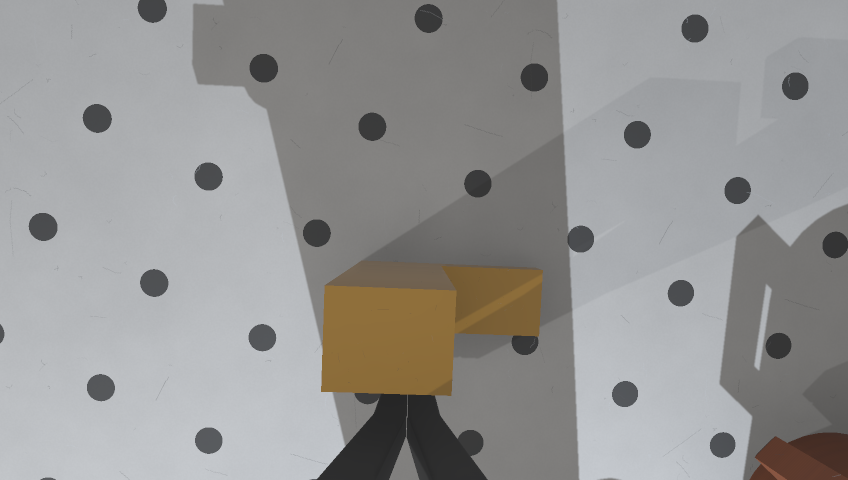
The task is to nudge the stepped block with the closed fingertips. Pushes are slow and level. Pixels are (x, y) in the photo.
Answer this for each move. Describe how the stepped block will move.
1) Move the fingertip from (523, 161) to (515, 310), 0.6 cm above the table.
It slides, and turns clockwise by about 25° (seen from above).
